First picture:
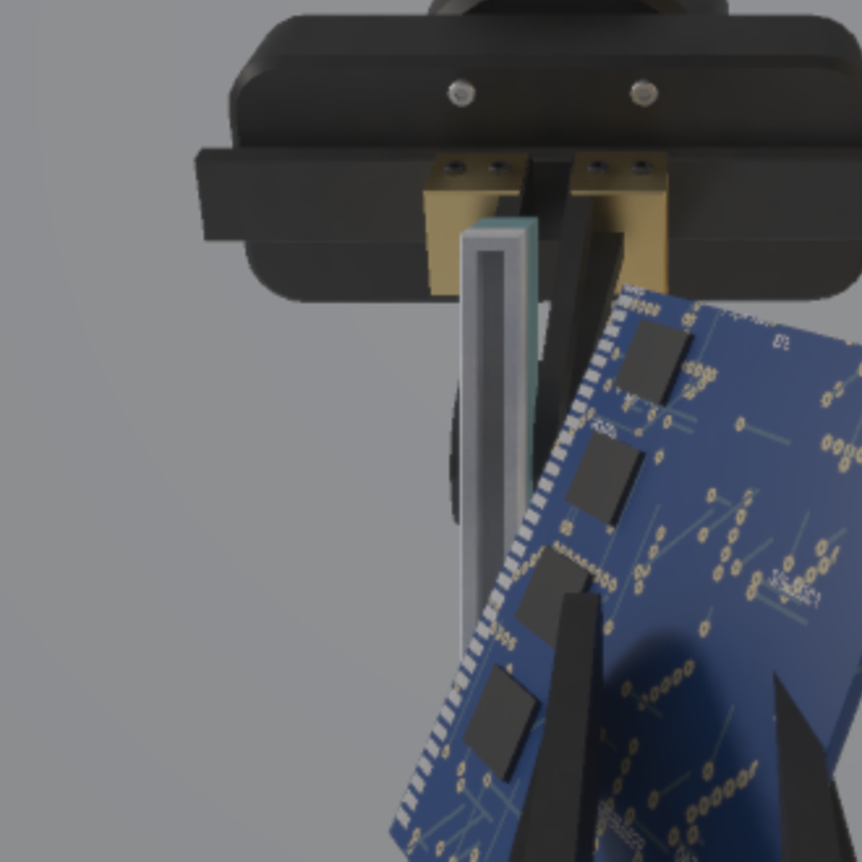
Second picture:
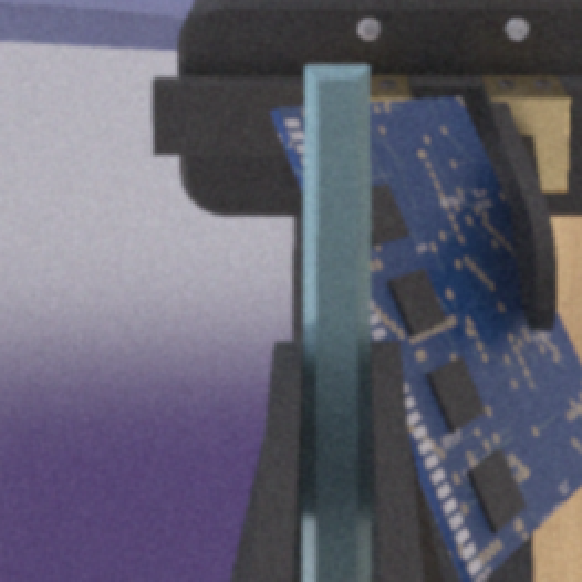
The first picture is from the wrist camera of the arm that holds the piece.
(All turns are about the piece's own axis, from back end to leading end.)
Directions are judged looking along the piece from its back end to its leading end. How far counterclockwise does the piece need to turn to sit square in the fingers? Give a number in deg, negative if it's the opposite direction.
26.2
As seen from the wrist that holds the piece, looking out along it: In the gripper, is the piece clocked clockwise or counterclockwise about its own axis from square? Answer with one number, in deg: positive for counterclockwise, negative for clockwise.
-26.2
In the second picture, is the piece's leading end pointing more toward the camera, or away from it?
Toward
